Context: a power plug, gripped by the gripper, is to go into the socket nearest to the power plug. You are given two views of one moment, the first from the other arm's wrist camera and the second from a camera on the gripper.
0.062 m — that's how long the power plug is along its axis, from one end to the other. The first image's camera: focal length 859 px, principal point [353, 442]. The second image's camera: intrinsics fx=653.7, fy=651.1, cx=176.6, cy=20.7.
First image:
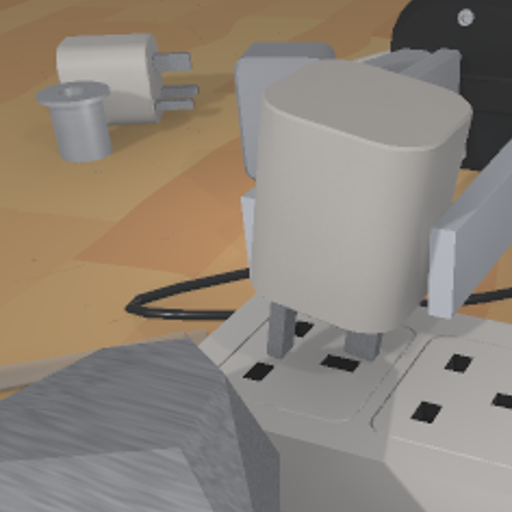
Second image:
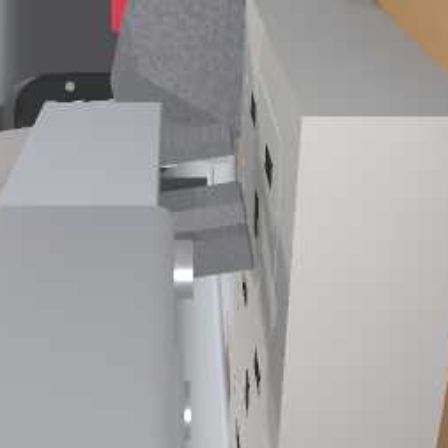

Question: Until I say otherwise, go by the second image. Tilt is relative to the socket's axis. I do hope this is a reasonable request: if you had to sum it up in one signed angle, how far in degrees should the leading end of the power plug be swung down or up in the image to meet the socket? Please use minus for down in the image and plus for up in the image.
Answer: -8.6°

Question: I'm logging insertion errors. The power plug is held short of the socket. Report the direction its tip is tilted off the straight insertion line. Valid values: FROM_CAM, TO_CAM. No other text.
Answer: TO_CAM

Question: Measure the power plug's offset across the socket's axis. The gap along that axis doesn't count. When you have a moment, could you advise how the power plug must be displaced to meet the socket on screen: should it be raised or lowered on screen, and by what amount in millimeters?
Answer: Raised, 5.5 mm
